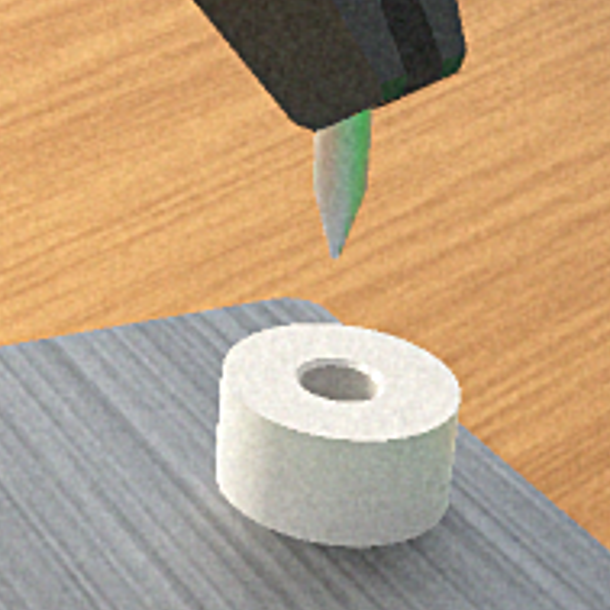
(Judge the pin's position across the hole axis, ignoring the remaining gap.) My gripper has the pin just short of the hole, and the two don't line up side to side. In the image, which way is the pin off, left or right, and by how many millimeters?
Left, 1.5 mm
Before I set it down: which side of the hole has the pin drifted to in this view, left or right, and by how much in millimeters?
Left, 1.5 millimeters
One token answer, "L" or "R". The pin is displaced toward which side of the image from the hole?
L
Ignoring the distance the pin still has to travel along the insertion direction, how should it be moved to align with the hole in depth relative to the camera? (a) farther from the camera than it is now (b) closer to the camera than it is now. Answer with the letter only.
a
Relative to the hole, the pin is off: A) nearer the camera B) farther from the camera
A
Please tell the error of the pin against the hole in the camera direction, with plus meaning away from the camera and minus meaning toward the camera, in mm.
-2.2 mm
